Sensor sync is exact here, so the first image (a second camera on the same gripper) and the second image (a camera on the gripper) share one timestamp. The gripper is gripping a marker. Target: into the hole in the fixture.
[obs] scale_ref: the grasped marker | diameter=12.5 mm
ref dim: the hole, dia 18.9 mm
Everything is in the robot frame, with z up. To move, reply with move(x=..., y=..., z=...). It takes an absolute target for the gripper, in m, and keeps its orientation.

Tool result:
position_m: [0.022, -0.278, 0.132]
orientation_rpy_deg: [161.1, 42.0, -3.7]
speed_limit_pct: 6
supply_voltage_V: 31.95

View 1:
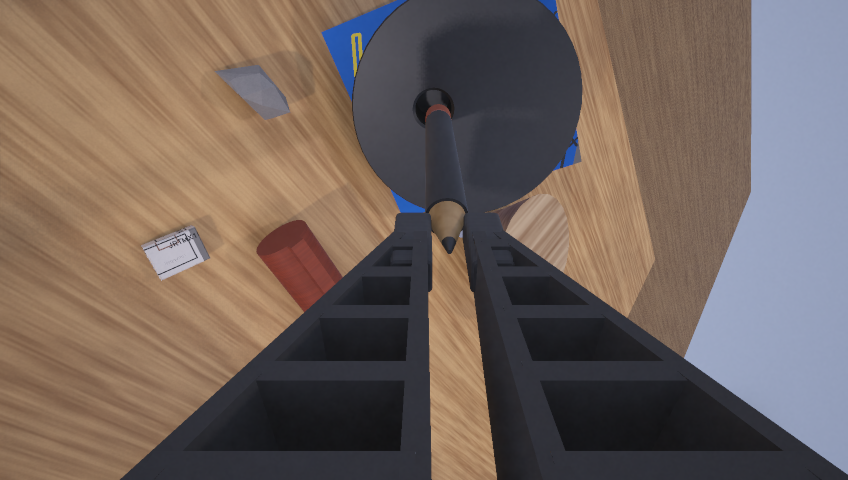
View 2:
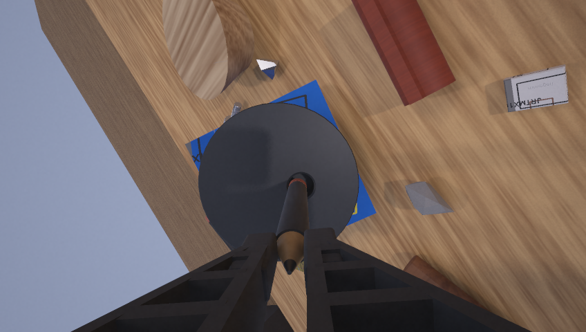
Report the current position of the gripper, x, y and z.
[0.022, -0.278, 0.132]
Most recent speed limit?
6%
